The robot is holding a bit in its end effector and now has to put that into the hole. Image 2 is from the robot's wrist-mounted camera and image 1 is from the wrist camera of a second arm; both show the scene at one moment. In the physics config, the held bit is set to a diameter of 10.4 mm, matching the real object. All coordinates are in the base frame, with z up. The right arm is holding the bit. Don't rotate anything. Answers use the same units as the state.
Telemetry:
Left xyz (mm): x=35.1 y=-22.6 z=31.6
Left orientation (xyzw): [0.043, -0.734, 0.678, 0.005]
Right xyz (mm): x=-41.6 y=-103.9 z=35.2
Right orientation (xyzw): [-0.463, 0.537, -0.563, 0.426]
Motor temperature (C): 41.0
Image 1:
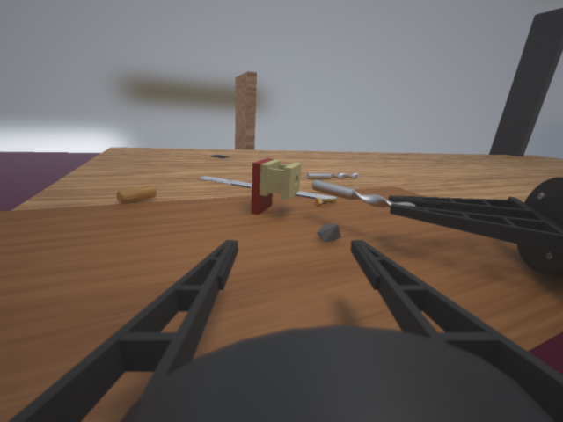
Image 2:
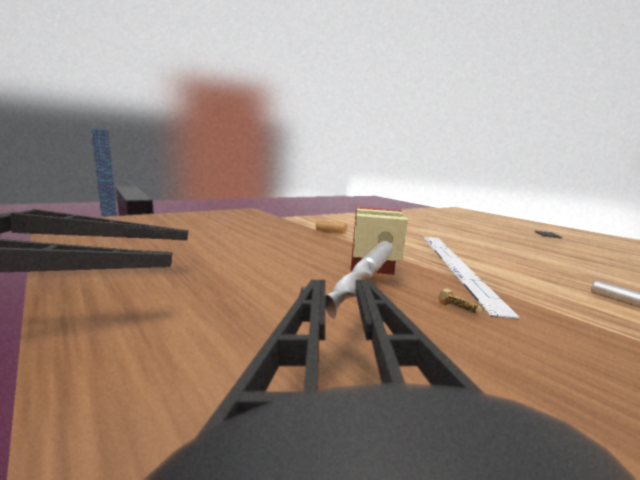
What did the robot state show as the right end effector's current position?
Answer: x=-41.6 y=-103.9 z=35.2

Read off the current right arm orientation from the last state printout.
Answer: [-0.463, 0.537, -0.563, 0.426]
